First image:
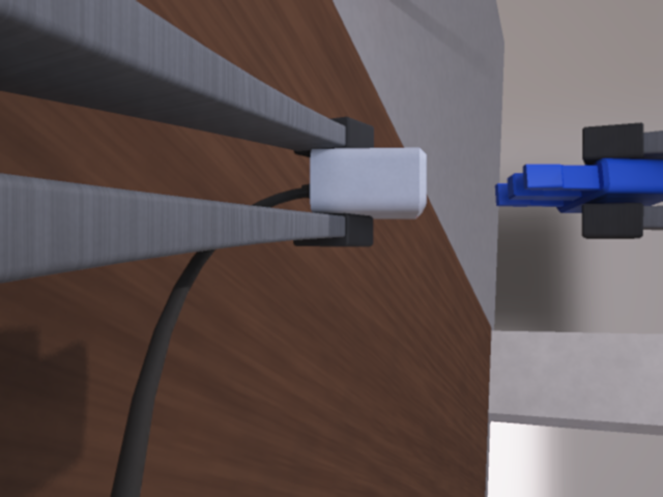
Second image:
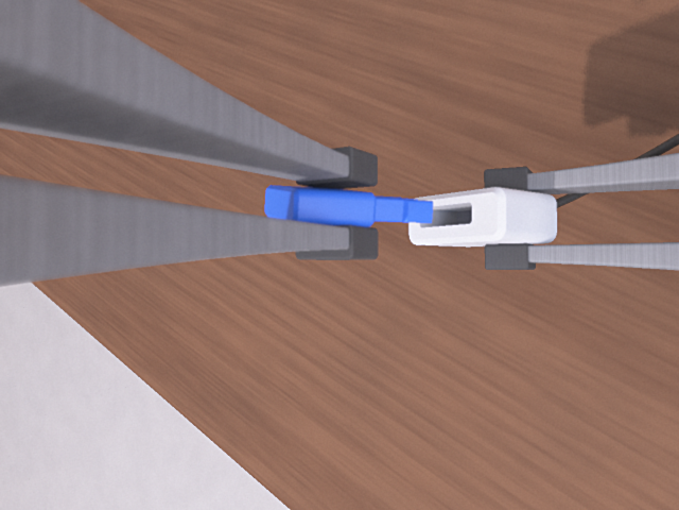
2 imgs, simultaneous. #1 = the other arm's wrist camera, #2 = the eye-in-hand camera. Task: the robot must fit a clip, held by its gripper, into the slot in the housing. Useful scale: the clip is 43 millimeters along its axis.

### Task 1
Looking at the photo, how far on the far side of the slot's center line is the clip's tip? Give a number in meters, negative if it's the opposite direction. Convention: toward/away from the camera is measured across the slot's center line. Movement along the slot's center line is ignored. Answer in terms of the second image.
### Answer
-0.0085
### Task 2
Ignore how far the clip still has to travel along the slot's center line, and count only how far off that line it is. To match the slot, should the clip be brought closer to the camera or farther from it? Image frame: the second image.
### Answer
Farther
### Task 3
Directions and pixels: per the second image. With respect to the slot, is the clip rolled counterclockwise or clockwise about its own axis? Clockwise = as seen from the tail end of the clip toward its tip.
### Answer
clockwise
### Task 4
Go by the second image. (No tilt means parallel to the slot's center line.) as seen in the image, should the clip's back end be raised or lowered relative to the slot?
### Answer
it should be raised.
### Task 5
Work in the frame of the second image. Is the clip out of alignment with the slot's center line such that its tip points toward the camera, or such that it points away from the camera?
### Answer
toward
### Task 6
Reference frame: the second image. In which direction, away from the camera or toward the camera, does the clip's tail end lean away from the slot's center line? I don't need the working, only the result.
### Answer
away
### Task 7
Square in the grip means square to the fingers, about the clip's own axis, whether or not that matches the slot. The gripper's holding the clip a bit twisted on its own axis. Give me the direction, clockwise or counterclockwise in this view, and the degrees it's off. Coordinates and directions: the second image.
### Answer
Clockwise, 10°
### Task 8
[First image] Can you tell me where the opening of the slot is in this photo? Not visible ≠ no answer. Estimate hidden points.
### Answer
[423, 190]
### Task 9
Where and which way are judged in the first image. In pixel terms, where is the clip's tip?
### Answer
[510, 186]
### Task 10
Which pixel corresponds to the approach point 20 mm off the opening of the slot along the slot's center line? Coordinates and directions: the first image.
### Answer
[493, 190]
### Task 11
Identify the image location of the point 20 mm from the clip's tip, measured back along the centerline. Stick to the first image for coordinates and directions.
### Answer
[579, 187]
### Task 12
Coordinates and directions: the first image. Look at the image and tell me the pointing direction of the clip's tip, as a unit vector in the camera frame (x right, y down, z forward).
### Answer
[-0.99, 0.00, -0.13]
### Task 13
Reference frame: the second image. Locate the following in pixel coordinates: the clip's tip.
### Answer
[414, 209]
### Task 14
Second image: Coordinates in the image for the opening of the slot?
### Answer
[444, 215]
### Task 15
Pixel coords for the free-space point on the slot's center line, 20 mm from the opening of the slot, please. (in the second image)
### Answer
[402, 212]
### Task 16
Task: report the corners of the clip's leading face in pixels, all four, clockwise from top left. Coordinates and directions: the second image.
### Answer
[398, 197], [433, 201], [431, 223], [397, 217]
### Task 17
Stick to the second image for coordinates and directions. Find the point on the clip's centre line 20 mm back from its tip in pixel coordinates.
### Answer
[354, 207]
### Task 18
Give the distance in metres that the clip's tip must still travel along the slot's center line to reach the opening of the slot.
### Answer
0.0232 m
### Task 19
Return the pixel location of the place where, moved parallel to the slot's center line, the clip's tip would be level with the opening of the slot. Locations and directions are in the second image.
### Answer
[464, 214]
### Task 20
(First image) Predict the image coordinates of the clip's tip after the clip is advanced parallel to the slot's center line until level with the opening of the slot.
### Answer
[424, 186]
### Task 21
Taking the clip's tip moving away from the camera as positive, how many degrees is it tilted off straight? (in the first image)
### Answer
-14°
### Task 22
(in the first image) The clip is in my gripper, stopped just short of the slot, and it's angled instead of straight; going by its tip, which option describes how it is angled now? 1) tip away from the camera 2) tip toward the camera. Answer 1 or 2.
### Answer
2
